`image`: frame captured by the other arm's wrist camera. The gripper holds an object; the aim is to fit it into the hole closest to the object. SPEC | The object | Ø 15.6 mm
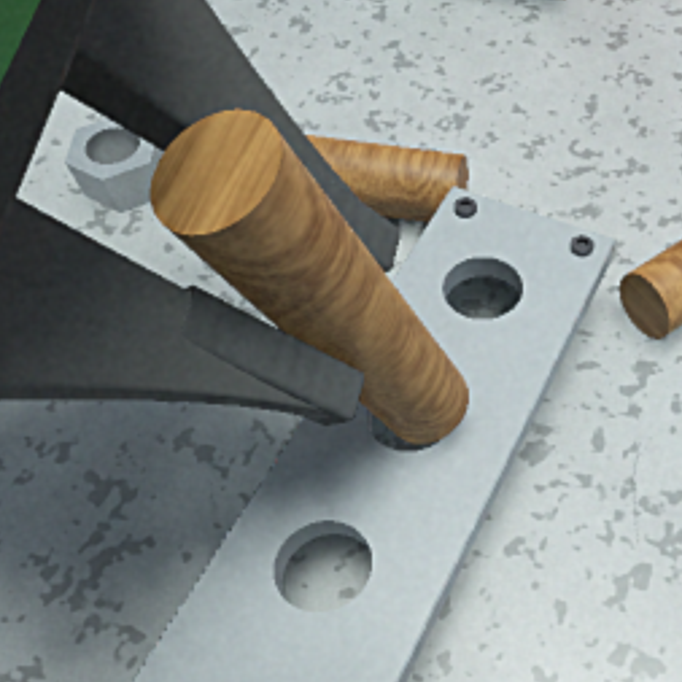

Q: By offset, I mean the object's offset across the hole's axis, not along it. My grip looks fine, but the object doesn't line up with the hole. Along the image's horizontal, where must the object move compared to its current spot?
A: To the left of it.
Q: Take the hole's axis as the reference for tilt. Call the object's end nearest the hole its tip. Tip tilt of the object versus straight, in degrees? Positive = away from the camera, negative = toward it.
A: +5°
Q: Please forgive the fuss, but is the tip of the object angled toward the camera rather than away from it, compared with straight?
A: No
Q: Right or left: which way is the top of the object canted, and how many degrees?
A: Left, 17 degrees
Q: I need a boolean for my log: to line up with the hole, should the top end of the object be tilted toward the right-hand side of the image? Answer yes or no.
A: yes
